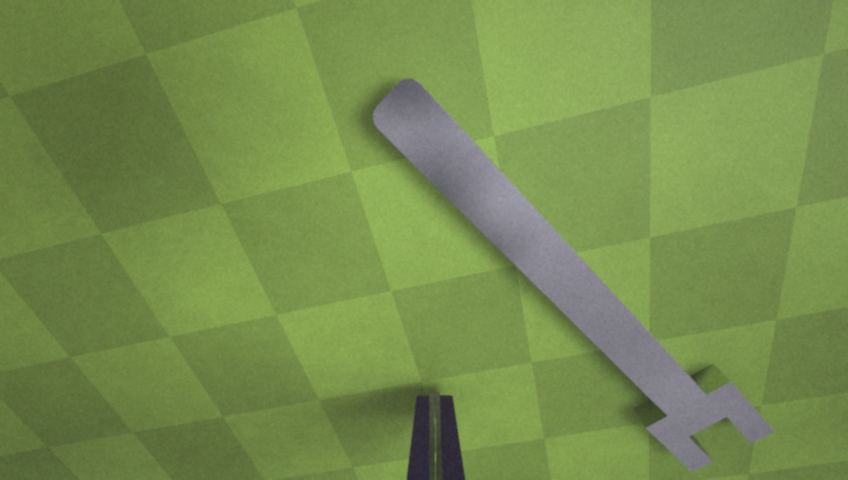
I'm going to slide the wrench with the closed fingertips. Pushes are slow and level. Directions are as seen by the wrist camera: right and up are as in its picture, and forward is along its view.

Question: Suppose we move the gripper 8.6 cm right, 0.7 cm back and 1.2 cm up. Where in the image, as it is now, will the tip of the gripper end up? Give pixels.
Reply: [711, 379]

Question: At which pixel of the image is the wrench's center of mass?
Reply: [606, 320]

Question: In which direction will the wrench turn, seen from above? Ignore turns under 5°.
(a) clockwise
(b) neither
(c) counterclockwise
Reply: c
